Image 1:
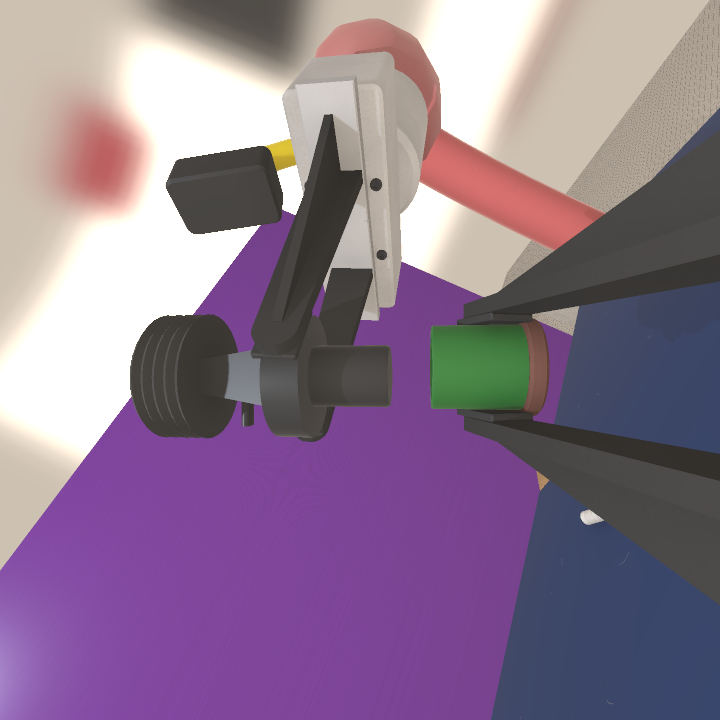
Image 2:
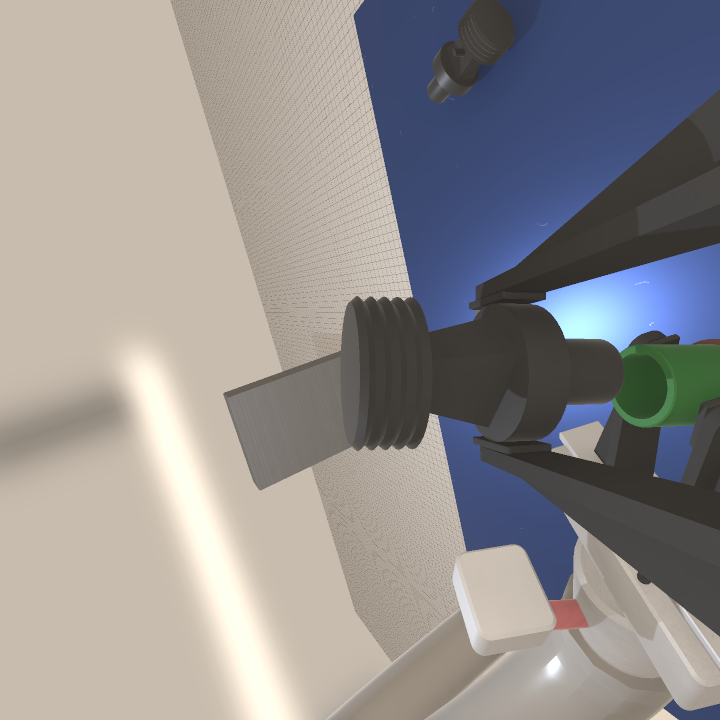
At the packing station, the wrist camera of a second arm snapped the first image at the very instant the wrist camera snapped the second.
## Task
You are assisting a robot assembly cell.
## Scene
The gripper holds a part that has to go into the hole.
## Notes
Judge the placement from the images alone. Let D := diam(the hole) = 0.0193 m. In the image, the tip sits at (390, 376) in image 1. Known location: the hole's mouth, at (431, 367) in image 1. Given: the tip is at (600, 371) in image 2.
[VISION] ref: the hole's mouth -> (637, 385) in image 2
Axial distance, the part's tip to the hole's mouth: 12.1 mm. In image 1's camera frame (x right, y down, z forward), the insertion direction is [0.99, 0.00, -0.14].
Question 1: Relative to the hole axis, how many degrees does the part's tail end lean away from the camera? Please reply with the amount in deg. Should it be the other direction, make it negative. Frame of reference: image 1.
1
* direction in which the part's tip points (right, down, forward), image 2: [0.99, 0.00, 0.16]
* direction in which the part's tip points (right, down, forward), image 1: [0.99, -0.01, -0.15]
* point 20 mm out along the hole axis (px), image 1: (362, 366)
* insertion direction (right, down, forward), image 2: [0.99, -0.01, 0.16]
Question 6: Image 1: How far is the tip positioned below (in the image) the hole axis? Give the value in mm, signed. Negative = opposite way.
3
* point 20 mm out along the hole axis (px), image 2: (575, 387)
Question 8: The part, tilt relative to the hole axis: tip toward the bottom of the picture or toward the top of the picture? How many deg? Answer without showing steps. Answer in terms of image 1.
0°
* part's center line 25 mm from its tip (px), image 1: (309, 376)
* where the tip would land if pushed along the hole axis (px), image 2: (637, 370)
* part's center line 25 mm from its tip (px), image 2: (519, 372)
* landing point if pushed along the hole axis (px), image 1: (430, 376)
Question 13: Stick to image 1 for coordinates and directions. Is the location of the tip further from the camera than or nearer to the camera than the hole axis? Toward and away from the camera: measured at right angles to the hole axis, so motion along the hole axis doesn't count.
further
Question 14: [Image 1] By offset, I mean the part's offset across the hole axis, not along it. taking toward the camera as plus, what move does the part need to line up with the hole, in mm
+3 mm
